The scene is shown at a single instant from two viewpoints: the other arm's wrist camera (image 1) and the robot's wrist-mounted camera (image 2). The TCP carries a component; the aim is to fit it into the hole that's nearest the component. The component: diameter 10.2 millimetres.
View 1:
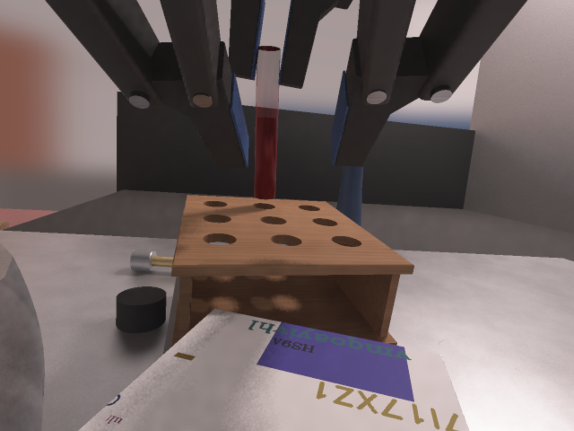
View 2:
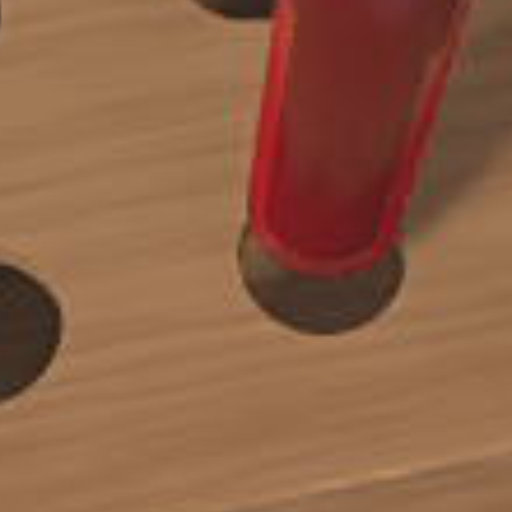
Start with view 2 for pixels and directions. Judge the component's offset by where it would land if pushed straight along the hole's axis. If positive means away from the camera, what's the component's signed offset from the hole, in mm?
+1.6 mm
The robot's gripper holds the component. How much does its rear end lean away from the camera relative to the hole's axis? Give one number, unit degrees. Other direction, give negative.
-1
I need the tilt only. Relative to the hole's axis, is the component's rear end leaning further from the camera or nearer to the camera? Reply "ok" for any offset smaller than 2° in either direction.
ok
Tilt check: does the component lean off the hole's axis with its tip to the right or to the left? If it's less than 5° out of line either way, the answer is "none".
none
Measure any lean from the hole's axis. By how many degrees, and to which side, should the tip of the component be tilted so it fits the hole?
4° to the right
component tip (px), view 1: (264, 197)
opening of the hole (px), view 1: (264, 206)
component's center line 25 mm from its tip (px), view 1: (266, 144)
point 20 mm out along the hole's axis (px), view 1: (267, 165)
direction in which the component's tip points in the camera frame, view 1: [-0.04, 0.97, 0.24]
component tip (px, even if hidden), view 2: (323, 207)
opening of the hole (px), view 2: (322, 254)
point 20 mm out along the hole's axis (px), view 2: (328, 137)
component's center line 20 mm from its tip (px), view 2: (351, 87)
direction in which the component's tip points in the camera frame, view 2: [-0.11, 0.33, 0.94]
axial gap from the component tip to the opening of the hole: 4.6 mm
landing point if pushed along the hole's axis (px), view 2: (322, 233)
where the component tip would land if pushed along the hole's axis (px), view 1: (263, 206)
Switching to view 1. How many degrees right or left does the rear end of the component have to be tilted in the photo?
4° right.
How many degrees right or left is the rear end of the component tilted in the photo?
4° left.
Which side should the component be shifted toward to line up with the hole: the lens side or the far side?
the far side
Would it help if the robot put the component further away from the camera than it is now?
Yes
